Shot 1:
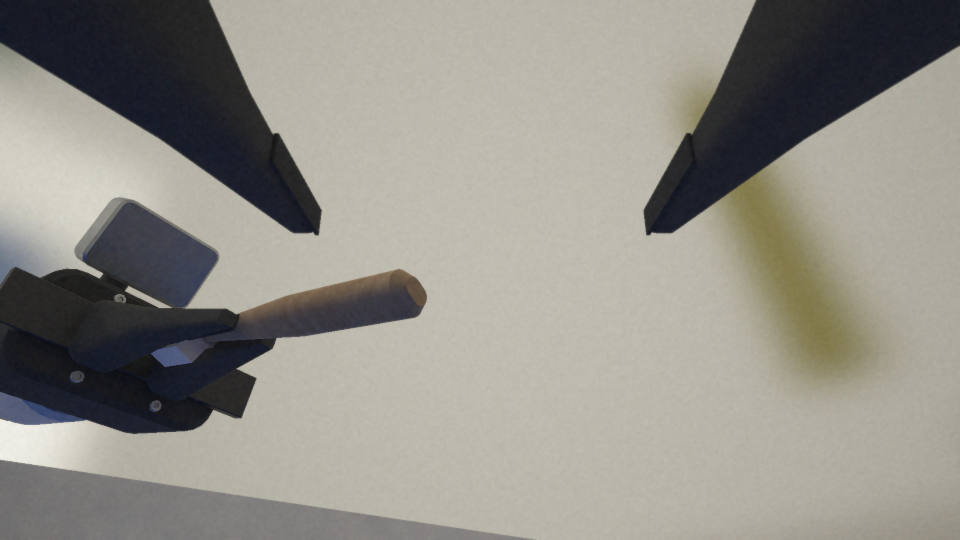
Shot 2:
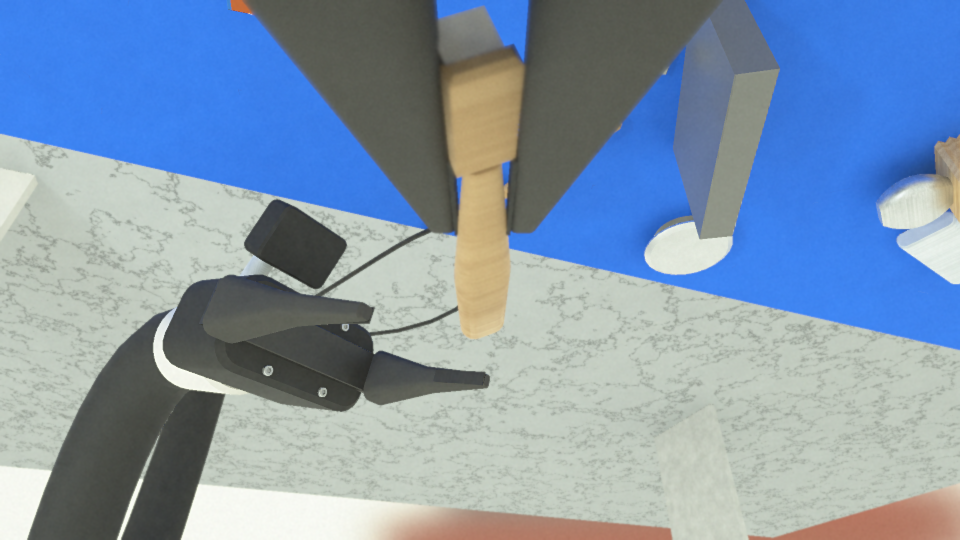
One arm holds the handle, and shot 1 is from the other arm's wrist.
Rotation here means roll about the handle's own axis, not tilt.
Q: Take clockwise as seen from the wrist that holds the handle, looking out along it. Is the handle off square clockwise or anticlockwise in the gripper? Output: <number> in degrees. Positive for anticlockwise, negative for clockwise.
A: 21

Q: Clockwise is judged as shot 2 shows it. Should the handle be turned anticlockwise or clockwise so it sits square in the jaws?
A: Clockwise

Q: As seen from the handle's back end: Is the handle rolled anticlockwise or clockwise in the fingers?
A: Anticlockwise
